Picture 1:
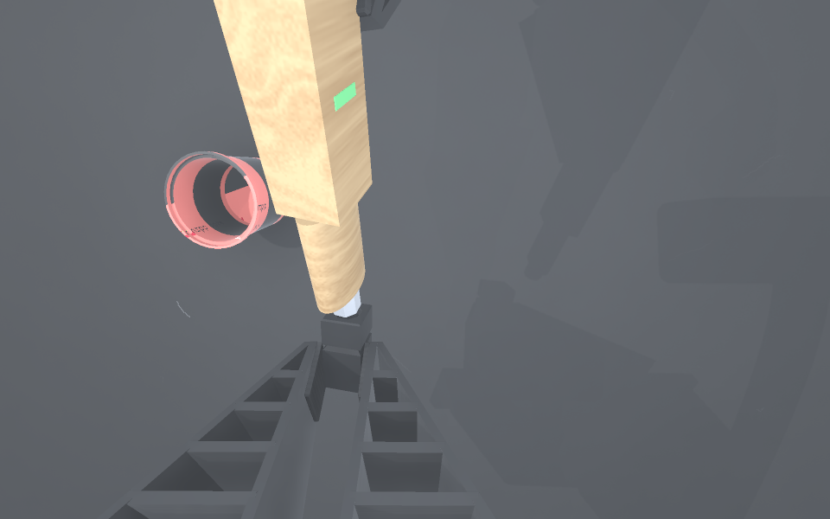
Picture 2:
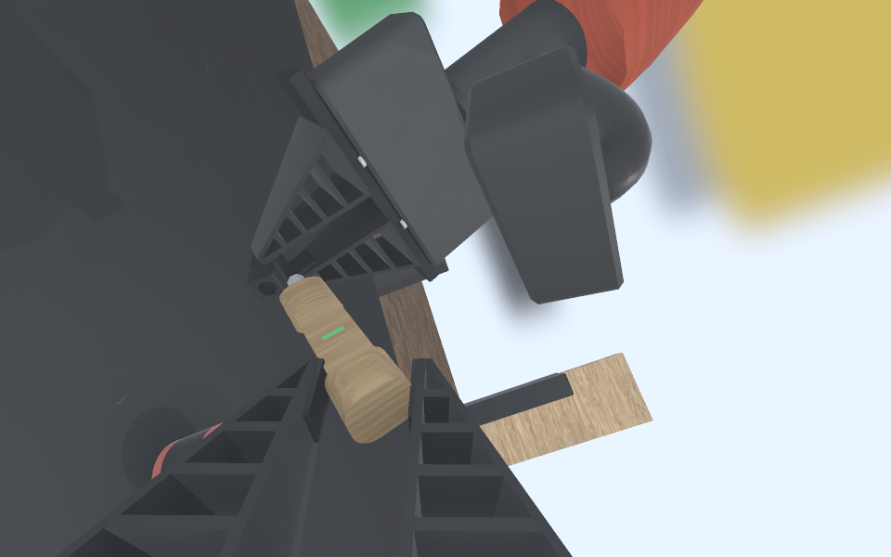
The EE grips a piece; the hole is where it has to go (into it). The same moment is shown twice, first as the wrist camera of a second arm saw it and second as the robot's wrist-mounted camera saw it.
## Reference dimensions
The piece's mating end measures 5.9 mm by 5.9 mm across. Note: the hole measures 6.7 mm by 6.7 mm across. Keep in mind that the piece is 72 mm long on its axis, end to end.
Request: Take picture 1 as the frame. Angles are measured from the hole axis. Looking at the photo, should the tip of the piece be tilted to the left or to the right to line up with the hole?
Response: To the left.
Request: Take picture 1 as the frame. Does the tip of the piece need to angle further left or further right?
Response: Further left
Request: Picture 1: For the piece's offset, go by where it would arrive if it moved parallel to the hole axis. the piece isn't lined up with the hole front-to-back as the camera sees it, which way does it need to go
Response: back, away from the camera
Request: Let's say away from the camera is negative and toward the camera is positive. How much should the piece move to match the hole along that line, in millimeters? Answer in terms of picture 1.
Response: -15.7 mm
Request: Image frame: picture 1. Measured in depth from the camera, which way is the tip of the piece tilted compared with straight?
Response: Away from the camera
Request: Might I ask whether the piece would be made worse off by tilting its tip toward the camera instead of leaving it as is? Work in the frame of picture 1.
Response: No
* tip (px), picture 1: (346, 306)
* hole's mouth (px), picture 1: (347, 311)
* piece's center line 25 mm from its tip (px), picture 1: (329, 209)
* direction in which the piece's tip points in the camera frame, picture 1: [-0.01, 0.74, 0.67]
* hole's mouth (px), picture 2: (267, 289)
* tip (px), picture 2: (296, 281)
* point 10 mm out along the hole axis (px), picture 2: (265, 305)
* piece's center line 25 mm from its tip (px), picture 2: (318, 314)
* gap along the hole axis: 11.1 mm
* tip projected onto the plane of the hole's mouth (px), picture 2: (296, 264)
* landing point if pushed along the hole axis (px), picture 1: (347, 348)
